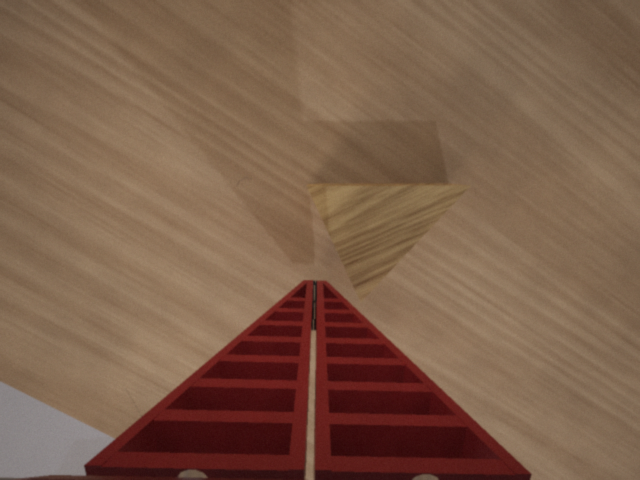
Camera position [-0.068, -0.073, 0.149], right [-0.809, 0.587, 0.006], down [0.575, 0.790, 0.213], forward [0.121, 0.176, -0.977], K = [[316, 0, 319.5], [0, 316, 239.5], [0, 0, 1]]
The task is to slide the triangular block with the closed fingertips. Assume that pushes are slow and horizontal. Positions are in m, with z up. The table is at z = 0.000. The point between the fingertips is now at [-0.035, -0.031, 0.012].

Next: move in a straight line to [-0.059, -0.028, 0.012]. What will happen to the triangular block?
It slides, and turns counterclockwise by about 20° (seen from above).
